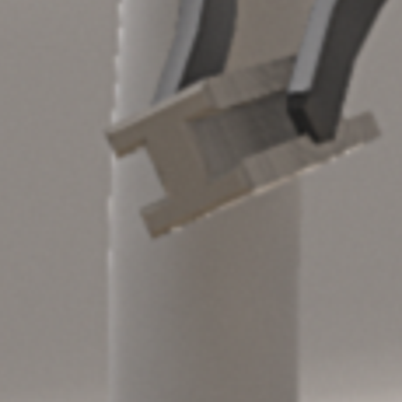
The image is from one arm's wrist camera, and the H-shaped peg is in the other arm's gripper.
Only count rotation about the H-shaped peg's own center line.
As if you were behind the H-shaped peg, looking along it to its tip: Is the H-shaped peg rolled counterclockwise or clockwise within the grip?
clockwise
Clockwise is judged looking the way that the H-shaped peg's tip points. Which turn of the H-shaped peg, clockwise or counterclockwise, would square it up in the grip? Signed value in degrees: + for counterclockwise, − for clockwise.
17
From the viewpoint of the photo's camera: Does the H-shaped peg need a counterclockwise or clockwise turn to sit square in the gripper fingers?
clockwise
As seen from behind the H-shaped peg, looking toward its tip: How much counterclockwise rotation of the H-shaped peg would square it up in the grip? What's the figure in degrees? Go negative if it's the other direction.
17
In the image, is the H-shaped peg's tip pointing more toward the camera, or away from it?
toward
